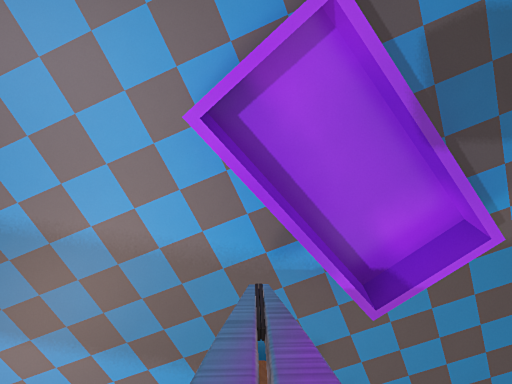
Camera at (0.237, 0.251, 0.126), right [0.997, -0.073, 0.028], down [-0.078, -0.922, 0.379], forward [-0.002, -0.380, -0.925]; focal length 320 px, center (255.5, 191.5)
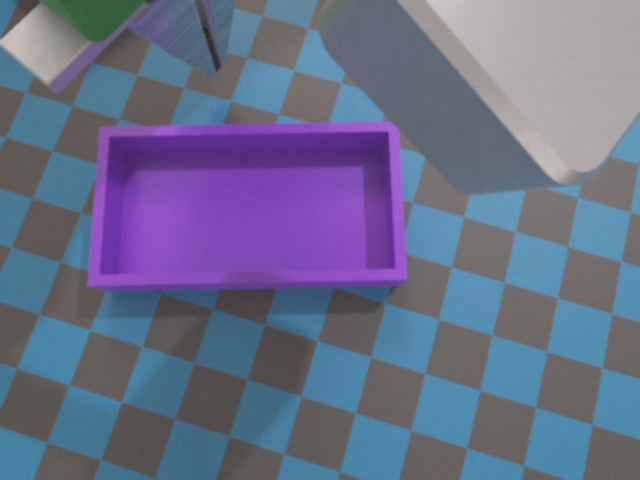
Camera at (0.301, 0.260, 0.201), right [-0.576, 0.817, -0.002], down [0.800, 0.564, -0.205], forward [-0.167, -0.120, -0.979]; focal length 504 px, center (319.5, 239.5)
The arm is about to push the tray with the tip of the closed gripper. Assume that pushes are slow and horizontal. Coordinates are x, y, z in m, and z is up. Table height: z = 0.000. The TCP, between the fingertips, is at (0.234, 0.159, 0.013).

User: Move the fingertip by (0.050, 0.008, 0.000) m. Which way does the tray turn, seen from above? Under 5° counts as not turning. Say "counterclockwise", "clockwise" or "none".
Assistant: counterclockwise

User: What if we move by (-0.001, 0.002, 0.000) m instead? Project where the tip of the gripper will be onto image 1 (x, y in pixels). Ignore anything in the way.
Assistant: (257, 284)

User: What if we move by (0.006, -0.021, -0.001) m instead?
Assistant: (273, 323)

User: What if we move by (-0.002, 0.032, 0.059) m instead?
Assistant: (248, 347)

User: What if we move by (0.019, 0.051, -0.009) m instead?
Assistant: (296, 166)
